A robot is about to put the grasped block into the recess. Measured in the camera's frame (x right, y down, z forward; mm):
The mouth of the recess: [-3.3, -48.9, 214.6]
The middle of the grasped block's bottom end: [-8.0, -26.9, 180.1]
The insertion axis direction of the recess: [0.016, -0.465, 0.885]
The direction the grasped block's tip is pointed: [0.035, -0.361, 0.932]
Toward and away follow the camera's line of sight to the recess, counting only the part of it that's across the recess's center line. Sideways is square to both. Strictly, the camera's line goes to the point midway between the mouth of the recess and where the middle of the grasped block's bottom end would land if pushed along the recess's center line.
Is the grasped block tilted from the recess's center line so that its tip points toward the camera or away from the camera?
Away
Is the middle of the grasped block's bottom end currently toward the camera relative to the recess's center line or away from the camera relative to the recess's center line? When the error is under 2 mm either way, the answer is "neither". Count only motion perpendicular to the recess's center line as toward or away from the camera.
Away
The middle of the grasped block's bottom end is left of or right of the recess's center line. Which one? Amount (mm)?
Left, 3 mm
